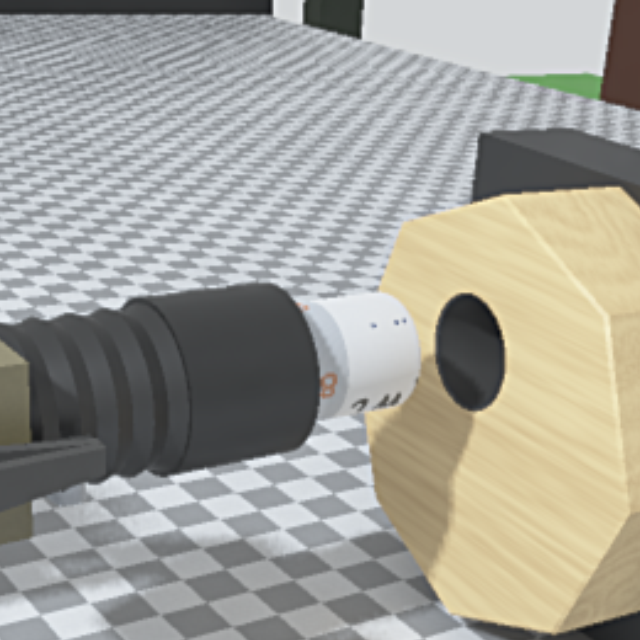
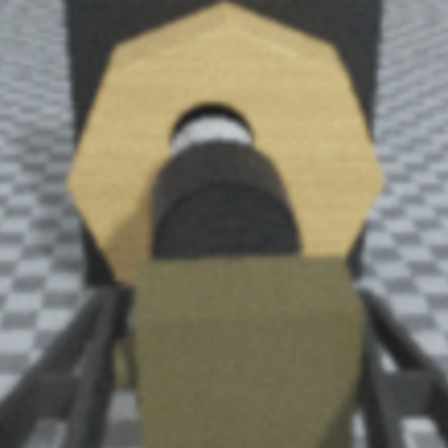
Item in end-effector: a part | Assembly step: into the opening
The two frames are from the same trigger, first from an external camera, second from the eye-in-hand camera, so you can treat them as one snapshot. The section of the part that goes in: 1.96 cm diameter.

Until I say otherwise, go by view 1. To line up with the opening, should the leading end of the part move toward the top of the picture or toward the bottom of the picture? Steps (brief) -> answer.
Leading end at (387, 349), opening at (468, 352)
Gap along the axis ≈ 17.5 mm
Pushed straight in, it lands at (470, 338)
Its miss has a component of 14.1 px toward the top of the picture
Scale that way ≈ 5.71 px/mm
Offset = 14.1 / 5.71 = 2.5 mm
Final answer: Down

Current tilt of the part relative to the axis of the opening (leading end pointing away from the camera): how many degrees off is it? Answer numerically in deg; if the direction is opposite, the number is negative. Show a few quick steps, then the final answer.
If it were straight, the part would be seen about 57° from end-on
It's seen about 55° from end-on
Its tail end leans 57 - 55 = 2° nearer to the camera, so its leading end points further from the camera
Final answer: +2

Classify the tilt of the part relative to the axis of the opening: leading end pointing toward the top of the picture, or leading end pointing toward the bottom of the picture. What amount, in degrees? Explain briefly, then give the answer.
Leading end at (387, 349)
50 mm back along its center line: (118, 393)
If it were straight, that would be at (111, 386)
The difference has a component of 7.2 px toward the bottom of the picture
At about 6.66 px/mm, that's 7.2 / 6.66 = 1.1 mm
Its tail end leans asin(1.1 / 50) = 1° that way, so its leading end points toward the top of the picture
Final answer: Up, 1°
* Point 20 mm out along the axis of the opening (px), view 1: (373, 366)
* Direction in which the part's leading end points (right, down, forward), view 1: [0.83, -0.19, 0.52]
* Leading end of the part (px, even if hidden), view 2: (212, 158)
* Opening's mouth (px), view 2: (211, 141)
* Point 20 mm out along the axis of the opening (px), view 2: (212, 173)
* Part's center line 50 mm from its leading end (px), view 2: (229, 265)
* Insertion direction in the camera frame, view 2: [-0.05, -0.43, 0.90]
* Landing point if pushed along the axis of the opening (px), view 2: (211, 131)
